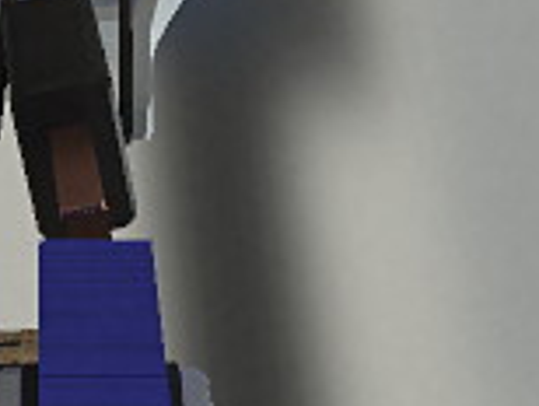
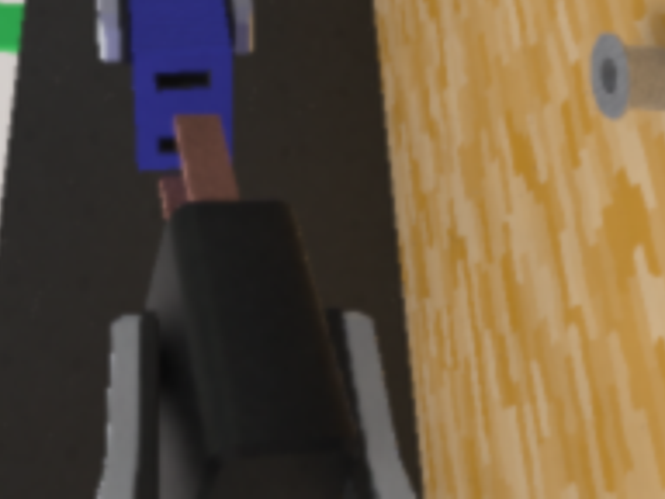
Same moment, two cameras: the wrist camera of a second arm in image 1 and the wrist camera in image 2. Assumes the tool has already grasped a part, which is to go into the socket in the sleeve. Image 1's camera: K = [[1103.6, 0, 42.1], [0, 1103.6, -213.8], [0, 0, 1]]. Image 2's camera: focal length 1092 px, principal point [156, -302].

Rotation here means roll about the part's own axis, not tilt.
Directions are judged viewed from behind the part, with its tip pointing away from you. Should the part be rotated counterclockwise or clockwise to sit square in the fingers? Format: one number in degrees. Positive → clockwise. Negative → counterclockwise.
-10.8
